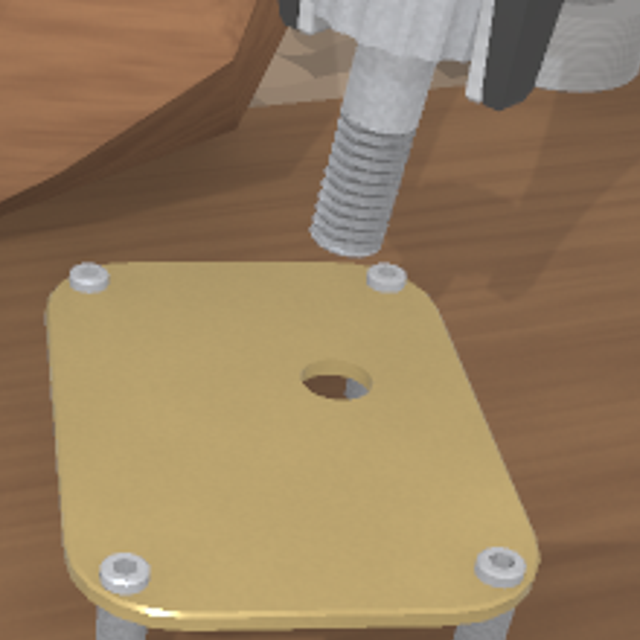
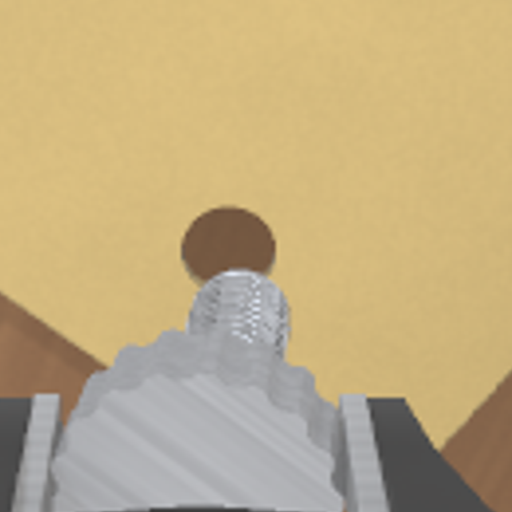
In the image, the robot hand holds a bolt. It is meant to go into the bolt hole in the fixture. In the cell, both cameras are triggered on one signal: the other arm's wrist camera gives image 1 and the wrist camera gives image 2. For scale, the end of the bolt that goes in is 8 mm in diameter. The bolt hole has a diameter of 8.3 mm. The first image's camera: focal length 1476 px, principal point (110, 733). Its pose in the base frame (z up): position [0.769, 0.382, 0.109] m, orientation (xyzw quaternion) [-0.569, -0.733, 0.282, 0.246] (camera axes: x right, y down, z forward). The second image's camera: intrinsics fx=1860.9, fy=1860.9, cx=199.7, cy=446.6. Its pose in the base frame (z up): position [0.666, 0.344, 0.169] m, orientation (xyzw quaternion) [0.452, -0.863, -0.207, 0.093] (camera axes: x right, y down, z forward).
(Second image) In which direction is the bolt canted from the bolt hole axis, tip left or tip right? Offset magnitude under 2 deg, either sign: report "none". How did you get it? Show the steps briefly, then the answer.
Tip at (241, 314)
20 mm back along its center line: (212, 434)
If it were straight, that would be at (239, 423)
The difference has a component of 26.9 px left
At about 14.55 px/mm, that's 26.9 / 14.55 = 1.8 mm
Its back end leans asin(1.8 / 20) = 5° that way, so its tip points right
Answer: Right

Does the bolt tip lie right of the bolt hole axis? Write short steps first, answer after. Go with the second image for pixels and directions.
Tip at (241, 314), bolt hole at (228, 252)
Gap along the axis ≈ 17.0 mm
Pushed straight in, it lands at (242, 240)
Its miss has a component of 13.8 px right
Scale that way ≈ 11.55 px/mm
Offset = 13.8 / 11.55 = 1.2 mm
Answer: Yes

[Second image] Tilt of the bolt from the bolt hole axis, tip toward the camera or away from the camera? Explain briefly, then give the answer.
If it were straight, the bolt would be seen about 22° from end-on
It's seen about 25° from end-on
Its back end leans 25 - 22 = 3° away from the camera, so its tip points toward the camera
Answer: Toward

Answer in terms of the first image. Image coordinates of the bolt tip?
(345, 238)

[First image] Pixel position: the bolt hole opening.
(336, 379)

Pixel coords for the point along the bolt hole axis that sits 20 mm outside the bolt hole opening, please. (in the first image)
(365, 213)

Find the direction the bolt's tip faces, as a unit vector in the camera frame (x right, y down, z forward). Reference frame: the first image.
[-0.13, 0.66, 0.74]

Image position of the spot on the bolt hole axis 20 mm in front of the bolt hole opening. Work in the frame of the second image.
(225, 341)

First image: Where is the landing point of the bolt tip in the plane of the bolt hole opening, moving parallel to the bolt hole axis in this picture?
(322, 378)
